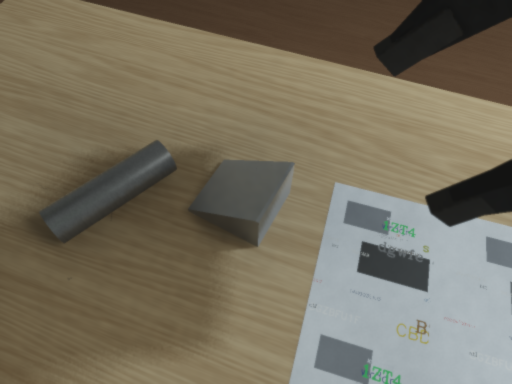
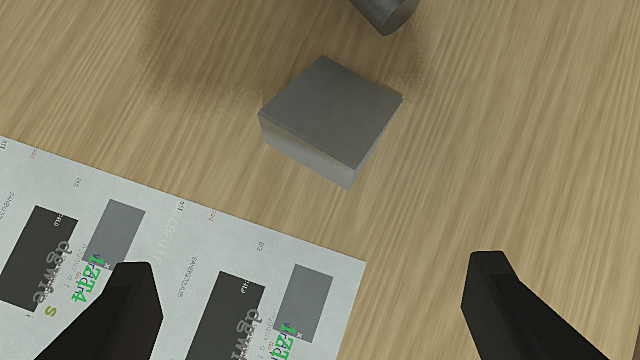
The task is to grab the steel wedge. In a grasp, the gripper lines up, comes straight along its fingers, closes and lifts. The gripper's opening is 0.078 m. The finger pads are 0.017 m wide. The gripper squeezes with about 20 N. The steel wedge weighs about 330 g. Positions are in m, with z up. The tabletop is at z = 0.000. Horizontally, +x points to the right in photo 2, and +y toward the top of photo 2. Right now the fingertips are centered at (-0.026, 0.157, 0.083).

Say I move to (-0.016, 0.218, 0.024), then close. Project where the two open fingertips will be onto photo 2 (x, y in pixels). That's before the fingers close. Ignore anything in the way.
(241, 141) and (432, 136)

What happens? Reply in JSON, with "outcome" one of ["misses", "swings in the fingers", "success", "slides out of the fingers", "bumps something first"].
{"outcome": "slides out of the fingers"}
